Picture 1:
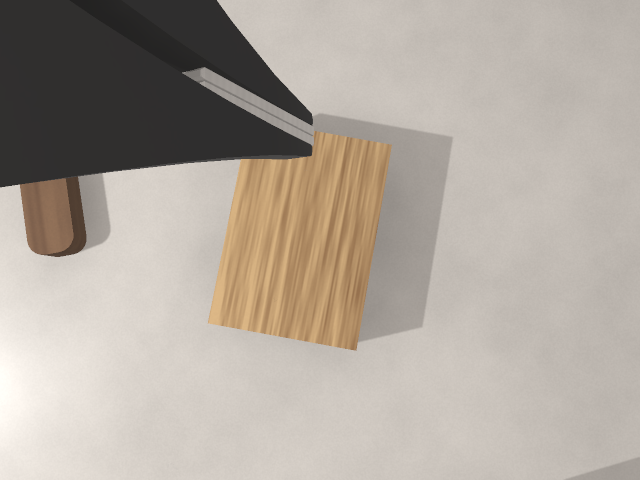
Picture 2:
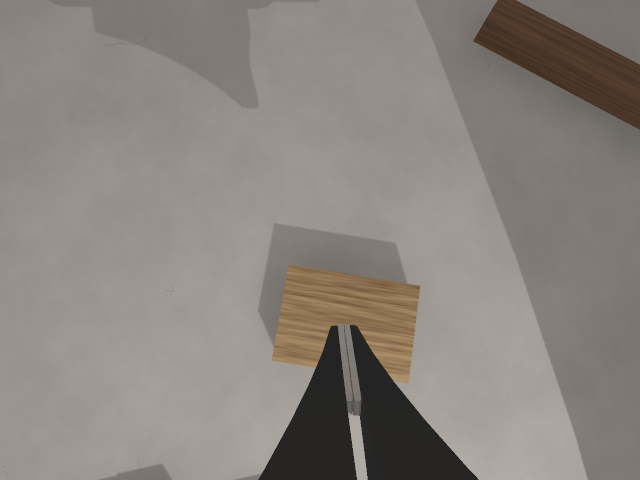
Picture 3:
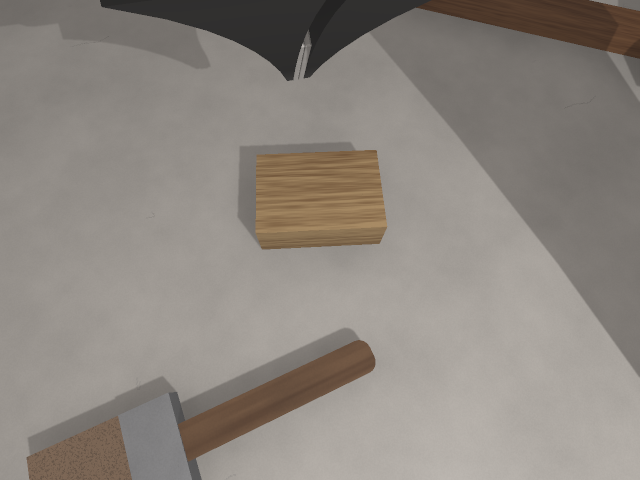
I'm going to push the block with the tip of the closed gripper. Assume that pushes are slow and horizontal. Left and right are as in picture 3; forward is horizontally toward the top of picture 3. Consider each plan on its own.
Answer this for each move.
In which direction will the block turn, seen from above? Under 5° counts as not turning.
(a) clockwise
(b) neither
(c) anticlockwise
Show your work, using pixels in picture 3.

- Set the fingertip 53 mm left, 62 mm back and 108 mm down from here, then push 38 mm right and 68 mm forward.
Center of mass: (318, 199)
Path: (212, 297) to (281, 196)
Looking along the push, its line passes 25 mm left of the center of mass.
Pushing on the left turns it clockwise.
Answer: a

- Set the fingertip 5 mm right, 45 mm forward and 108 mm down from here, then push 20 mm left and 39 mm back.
Center of mass: (318, 199)
Path: (312, 148) to (281, 196)
Looking along the push, its line passes 25 mm right of the center of mass.
Pushing on the right turns it counterclockwise.
Answer: c

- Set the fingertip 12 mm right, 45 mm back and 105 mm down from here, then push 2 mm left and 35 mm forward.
Center of mass: (318, 199)
Path: (323, 269) to (319, 217)
The line of the push goes through the center of mass.
That leaves almost no lever to turn it.
Answer: b
